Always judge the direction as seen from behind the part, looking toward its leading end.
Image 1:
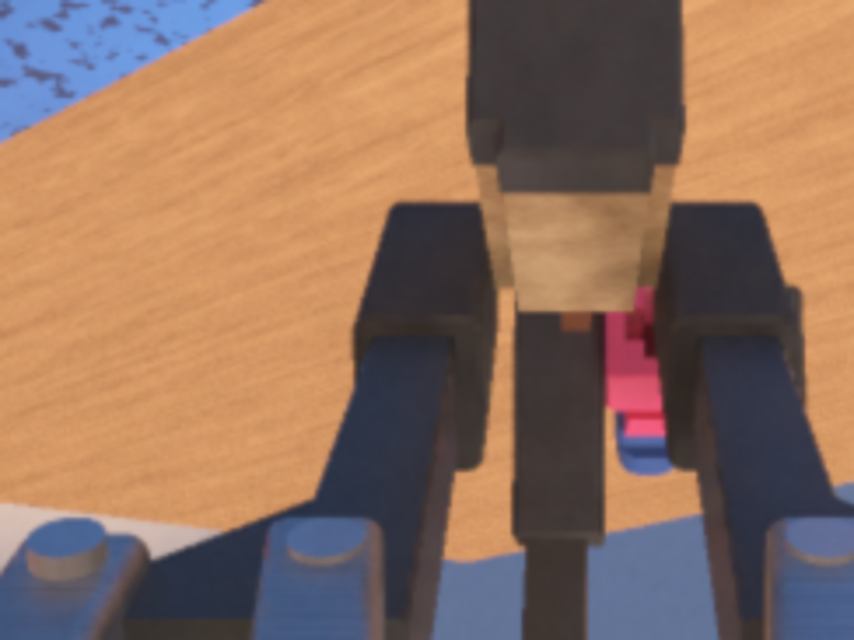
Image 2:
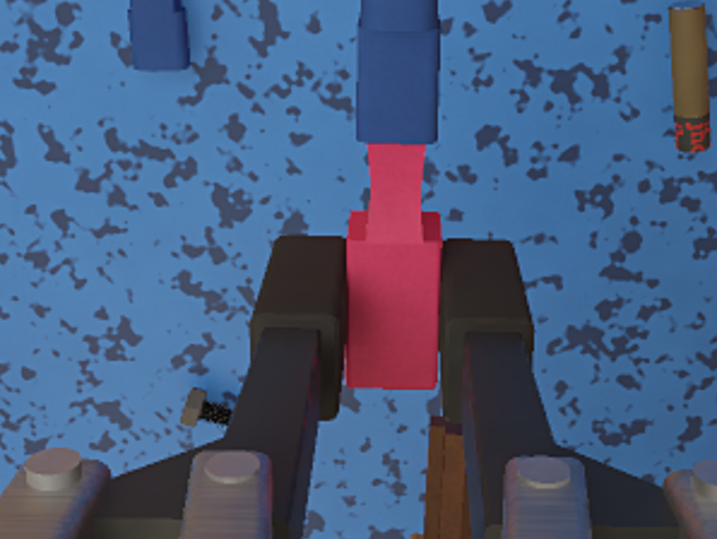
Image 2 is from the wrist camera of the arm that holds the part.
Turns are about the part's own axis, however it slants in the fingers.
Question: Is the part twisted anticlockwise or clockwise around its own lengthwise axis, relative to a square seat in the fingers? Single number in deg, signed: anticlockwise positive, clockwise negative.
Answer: 0
